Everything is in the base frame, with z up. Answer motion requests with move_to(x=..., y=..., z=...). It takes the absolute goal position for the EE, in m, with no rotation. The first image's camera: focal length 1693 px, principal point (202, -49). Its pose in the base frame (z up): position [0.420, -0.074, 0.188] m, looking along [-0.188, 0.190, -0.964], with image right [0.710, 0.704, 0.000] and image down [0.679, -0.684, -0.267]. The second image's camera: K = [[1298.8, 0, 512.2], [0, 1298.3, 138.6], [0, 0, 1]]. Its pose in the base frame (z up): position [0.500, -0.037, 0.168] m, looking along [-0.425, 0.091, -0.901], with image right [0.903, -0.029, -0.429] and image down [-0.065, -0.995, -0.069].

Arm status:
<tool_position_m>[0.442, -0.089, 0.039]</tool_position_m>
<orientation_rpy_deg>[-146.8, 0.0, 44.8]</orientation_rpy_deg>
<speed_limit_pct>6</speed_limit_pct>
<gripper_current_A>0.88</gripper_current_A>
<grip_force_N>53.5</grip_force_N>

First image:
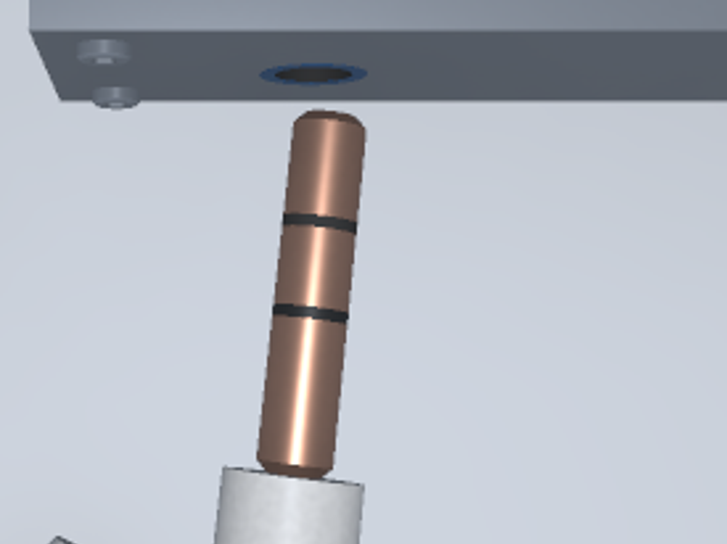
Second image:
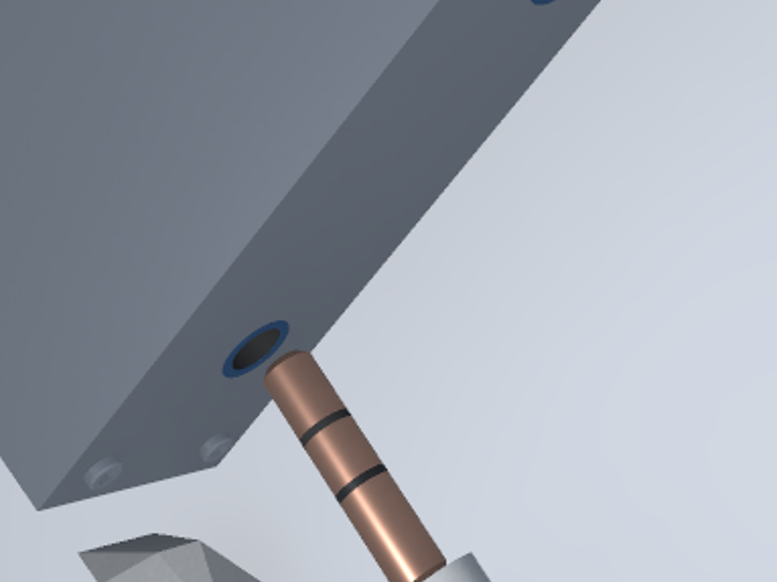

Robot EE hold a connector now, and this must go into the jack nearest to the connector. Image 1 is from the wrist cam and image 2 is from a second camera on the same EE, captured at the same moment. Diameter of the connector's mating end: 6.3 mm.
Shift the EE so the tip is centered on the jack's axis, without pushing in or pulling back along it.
move_to(x=0.441, y=-0.090, z=0.039)

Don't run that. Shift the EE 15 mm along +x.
move_to(x=0.457, y=-0.089, z=0.039)
